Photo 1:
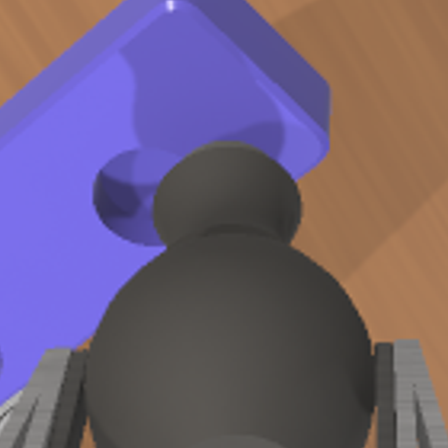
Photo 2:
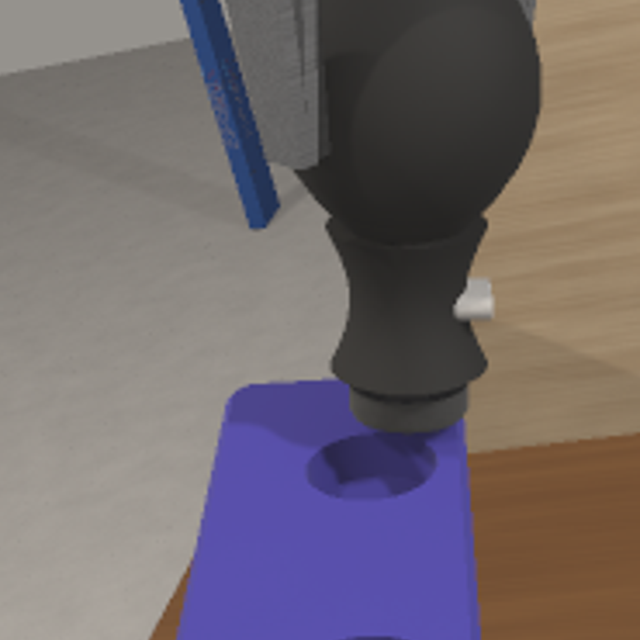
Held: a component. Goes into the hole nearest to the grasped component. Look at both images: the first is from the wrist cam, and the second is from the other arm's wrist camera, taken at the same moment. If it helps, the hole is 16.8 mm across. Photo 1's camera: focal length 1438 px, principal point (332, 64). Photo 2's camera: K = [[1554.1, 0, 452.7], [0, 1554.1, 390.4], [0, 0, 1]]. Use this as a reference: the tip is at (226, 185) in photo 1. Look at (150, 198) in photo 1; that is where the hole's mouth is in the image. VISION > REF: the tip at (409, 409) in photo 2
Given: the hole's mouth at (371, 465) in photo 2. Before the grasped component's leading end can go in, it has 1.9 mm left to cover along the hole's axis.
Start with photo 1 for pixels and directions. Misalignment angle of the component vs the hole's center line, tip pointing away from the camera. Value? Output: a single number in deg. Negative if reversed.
2
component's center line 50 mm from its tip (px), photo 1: (232, 424)
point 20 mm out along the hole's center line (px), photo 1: (130, 281)
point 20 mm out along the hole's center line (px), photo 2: (358, 322)

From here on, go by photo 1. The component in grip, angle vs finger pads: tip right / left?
left
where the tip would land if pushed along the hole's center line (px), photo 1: (228, 178)
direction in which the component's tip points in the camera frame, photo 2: [0.00, 0.92, 0.39]

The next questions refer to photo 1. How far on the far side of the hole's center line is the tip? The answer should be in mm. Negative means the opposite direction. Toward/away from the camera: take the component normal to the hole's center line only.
-5.7
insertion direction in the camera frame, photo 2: [0.06, 0.88, 0.46]
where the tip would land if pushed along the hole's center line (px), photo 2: (410, 422)

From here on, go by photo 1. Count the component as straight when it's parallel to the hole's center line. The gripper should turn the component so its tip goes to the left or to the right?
So the tip goes to the right.

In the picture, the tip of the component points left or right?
left

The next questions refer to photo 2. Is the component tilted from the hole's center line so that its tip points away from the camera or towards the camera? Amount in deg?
towards, 4°

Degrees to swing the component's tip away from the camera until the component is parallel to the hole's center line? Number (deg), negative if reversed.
4

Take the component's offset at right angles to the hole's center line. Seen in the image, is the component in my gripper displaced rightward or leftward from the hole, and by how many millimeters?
Rightward, 5.5 mm

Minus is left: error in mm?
5.5 mm

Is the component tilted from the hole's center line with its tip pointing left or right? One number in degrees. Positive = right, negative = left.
-3
